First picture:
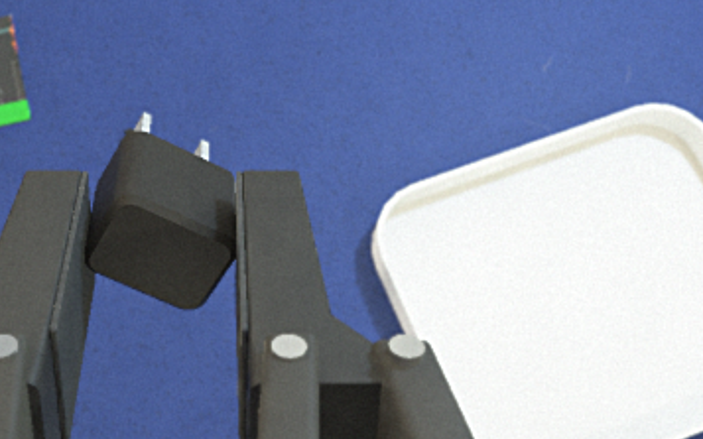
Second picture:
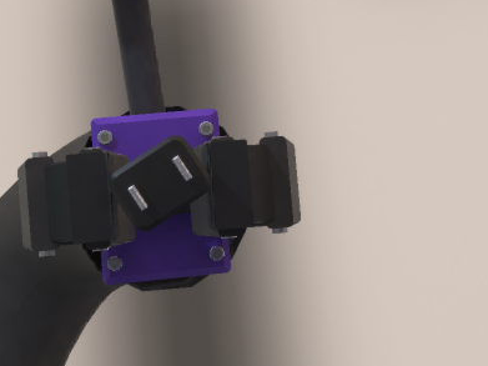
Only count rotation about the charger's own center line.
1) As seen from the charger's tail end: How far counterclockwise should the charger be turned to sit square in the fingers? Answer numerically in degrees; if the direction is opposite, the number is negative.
+29
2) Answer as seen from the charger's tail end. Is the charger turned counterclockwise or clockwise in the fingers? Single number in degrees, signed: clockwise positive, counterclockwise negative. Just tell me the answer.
+29
